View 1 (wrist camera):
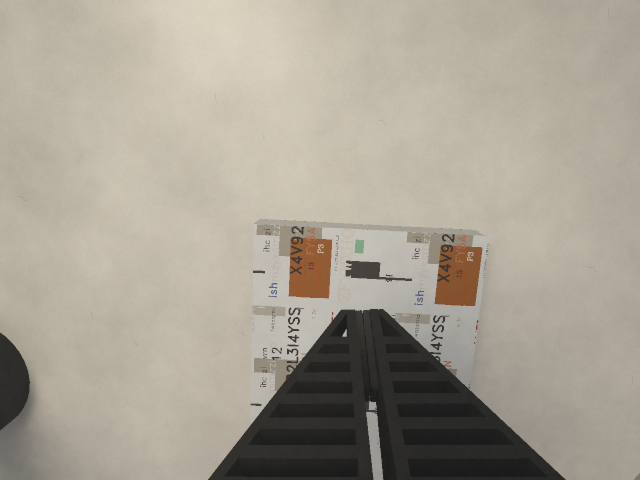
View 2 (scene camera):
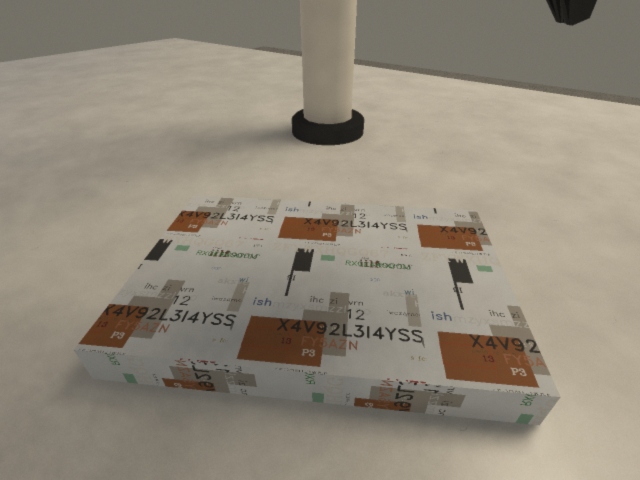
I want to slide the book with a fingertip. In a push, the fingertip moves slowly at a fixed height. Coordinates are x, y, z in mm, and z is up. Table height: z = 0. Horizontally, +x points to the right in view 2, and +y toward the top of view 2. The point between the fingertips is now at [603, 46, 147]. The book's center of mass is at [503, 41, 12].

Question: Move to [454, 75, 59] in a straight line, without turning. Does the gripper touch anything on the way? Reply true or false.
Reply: false
